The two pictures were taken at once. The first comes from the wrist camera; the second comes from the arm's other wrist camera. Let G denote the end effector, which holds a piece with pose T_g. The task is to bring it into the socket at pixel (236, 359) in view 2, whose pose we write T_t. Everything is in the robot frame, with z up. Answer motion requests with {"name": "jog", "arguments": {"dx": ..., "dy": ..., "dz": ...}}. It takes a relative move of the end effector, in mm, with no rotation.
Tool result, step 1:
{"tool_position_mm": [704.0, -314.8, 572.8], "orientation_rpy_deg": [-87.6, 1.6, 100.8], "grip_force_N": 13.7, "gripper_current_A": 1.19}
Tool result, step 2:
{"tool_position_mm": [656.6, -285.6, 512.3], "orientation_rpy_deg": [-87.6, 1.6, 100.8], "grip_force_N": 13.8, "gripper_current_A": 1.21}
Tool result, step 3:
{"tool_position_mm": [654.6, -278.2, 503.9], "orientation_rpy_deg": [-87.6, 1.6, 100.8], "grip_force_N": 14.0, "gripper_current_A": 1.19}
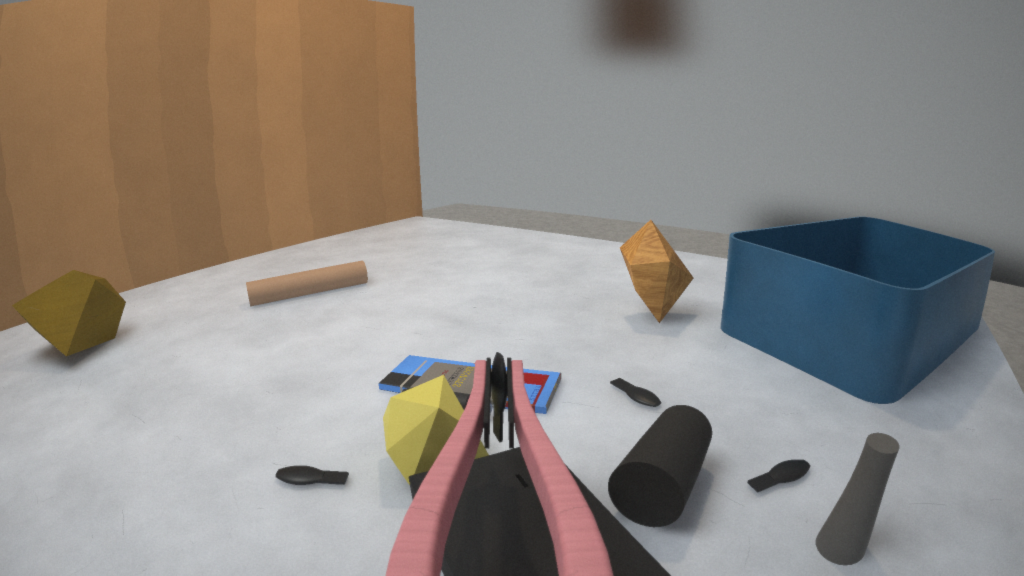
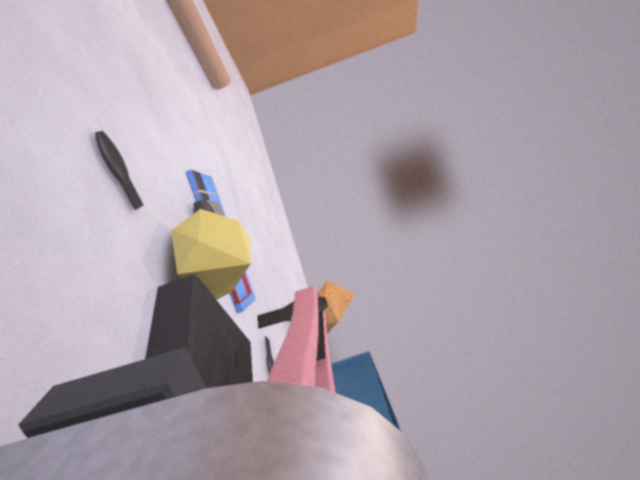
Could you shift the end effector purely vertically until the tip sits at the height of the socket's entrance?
{"name": "jog", "arguments": {"dx": 0.0, "dy": 0.0, "dz": -11.7}}
